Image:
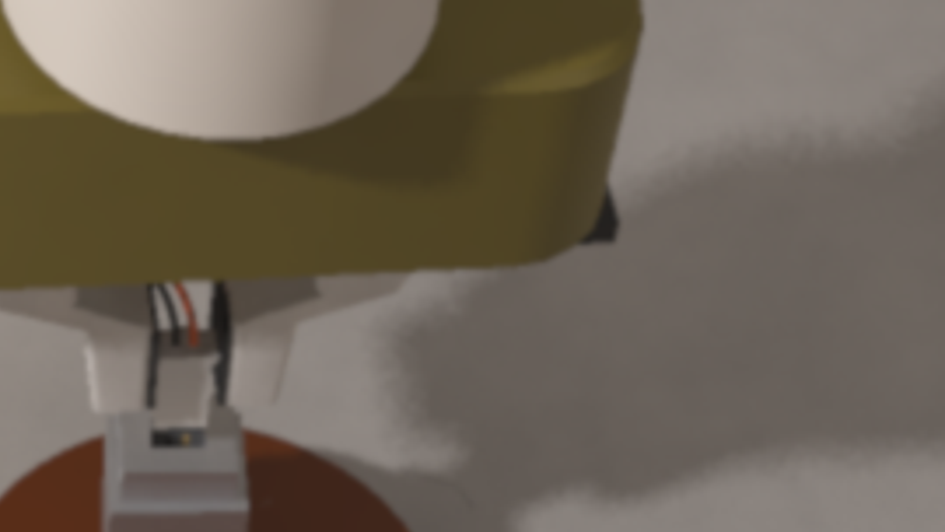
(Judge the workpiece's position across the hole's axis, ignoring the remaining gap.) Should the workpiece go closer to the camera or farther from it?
Farther

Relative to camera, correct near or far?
Far

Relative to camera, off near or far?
Near
